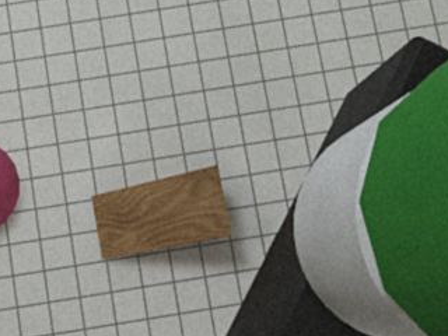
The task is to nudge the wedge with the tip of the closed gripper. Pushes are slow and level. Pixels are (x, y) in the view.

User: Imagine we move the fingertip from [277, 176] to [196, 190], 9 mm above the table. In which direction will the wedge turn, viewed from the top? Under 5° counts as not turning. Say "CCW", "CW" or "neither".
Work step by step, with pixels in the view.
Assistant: In the view, it goes mostly left.
The center of mass is at [174, 212].
The push's line passes above the center of mass.
Pushing left, above the center of mass, turns it counterclockwise.
Answer: CCW
